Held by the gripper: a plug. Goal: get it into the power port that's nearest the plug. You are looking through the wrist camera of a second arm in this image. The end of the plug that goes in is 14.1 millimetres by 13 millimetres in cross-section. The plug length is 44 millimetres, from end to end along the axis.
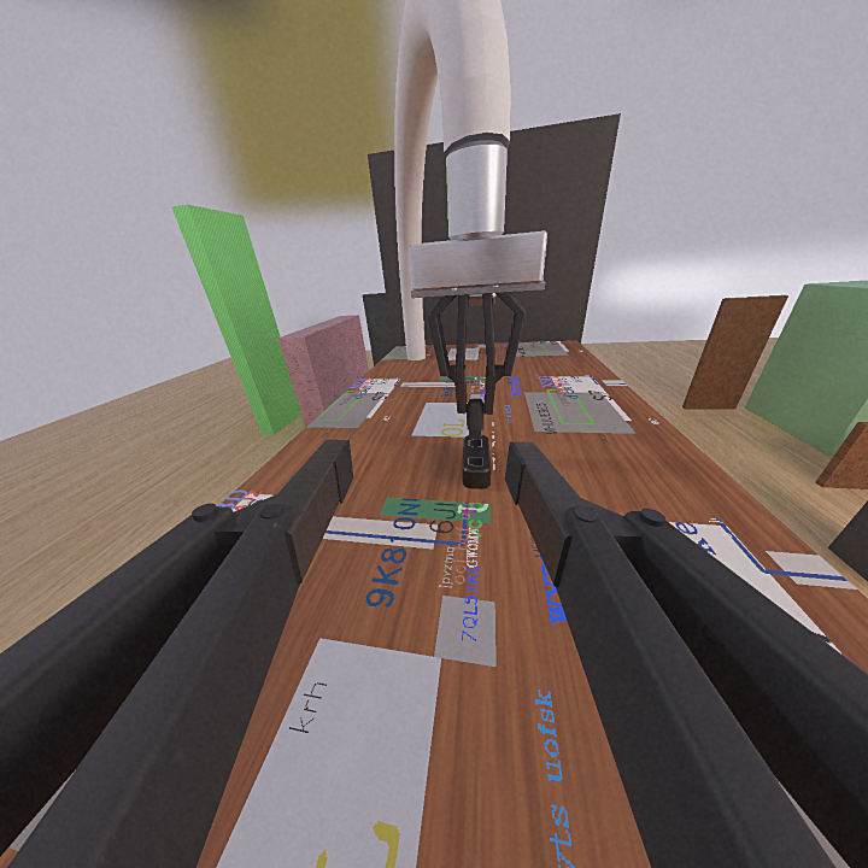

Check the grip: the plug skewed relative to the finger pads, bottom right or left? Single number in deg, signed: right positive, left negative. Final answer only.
0

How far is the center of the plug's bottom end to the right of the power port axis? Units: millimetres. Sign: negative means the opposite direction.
0

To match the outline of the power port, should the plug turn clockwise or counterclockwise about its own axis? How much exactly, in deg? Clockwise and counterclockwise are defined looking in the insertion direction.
Unclear from this view: somewhere between 27 degrees clockwise and 17 degrees counterclockwise. A closer look or another angle would help.

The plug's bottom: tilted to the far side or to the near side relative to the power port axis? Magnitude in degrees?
0 degrees

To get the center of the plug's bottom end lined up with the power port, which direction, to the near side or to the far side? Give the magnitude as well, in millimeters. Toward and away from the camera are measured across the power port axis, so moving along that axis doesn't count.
Unclear from this view: probably between 7 mm to the near side and 5 mm to the far side. I'd look again from closer, or from another side.
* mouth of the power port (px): [475, 443]
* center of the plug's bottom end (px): [475, 436]
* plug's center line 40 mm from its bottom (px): [475, 403]
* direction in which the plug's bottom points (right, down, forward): [0.07, 0.87, 0.49]
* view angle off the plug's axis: 60 degrees
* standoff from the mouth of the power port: 8 mm
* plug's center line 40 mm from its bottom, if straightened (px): [475, 403]
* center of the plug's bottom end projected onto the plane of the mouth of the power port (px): [475, 443]
